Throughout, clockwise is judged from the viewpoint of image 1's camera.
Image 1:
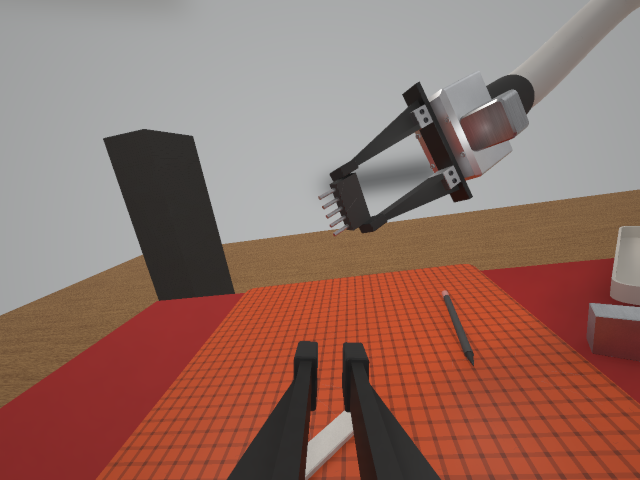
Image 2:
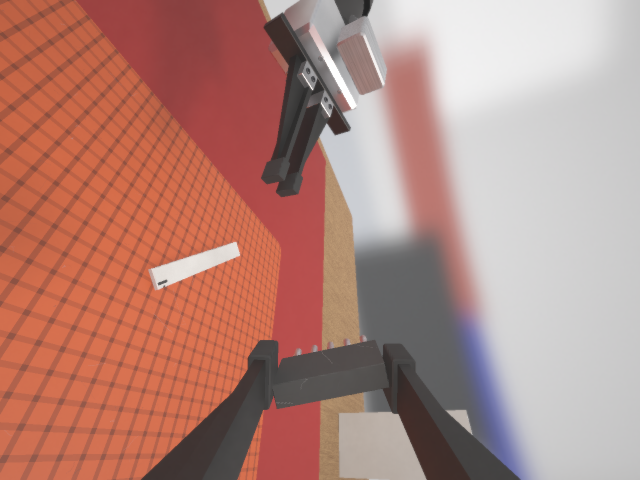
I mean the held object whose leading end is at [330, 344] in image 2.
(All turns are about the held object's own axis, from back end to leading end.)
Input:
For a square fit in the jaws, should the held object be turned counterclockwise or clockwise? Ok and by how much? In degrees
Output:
counterclockwise, 13.7°
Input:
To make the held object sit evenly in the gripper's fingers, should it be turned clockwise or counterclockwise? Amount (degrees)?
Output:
counterclockwise, 13.7°
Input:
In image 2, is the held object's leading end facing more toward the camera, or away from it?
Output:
away
